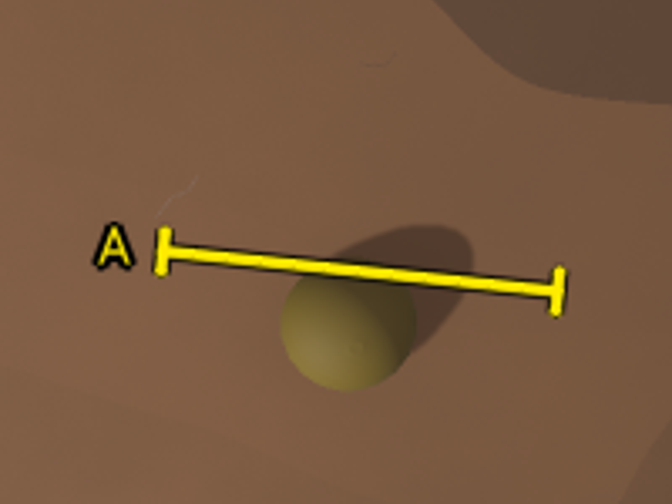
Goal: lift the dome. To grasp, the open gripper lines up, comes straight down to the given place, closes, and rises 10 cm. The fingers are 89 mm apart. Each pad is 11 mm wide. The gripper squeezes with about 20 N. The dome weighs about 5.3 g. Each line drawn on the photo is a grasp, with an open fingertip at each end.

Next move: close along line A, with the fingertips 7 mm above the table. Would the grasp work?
No.
